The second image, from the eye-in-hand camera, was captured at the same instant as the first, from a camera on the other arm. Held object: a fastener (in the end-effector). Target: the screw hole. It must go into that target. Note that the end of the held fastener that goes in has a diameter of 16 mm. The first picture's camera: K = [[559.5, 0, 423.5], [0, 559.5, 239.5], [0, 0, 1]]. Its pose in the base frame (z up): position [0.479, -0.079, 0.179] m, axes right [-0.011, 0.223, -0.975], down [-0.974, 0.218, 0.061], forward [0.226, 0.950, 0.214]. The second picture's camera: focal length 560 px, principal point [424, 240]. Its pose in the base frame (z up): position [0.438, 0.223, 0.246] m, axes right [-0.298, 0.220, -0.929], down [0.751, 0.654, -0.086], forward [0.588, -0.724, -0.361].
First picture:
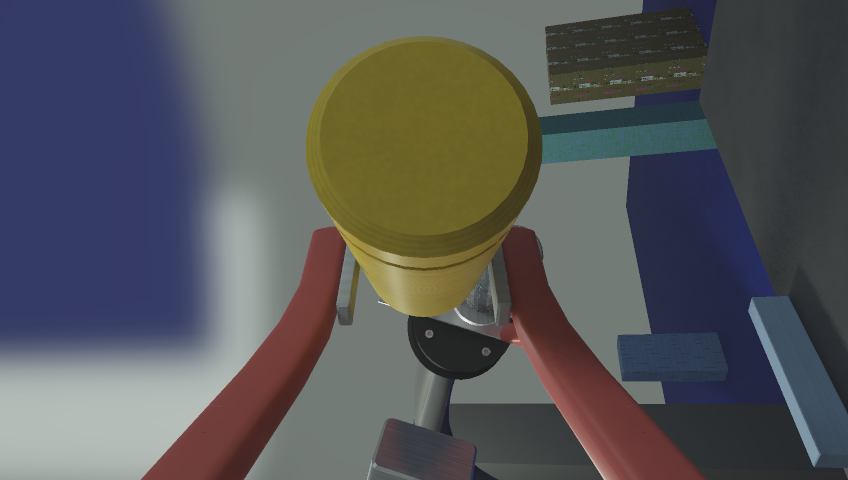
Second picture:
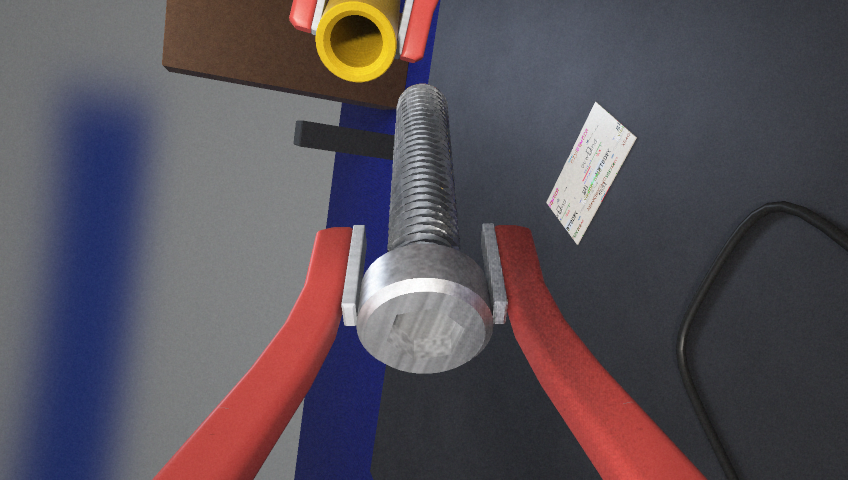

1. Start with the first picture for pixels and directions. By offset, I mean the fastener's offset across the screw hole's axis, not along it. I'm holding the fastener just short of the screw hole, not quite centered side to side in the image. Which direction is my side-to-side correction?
Leftward.

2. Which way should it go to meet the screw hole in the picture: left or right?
Left

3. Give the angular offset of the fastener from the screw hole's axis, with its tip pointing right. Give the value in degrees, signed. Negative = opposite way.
0

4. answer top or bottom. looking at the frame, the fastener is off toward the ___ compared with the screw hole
top

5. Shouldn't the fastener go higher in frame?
No

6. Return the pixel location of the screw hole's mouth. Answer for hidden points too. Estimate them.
[424, 259]

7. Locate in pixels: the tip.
[514, 252]

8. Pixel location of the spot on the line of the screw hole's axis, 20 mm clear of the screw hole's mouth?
[424, 273]

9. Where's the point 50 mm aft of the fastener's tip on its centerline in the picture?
[492, 281]

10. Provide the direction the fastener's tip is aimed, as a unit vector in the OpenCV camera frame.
[0.00, -0.23, -0.97]

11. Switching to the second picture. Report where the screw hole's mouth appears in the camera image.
[356, 44]

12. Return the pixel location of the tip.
[422, 106]

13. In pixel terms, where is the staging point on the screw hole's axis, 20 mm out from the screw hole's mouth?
[350, 67]

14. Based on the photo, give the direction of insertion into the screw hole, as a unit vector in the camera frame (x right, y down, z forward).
[-0.01, -0.62, 0.79]

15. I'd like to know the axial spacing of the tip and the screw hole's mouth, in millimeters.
20.1 mm

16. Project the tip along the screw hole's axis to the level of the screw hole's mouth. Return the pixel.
[421, 81]

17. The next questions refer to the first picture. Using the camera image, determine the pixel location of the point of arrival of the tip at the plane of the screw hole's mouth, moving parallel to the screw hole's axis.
[528, 234]

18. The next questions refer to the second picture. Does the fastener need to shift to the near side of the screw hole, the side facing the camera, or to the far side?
near
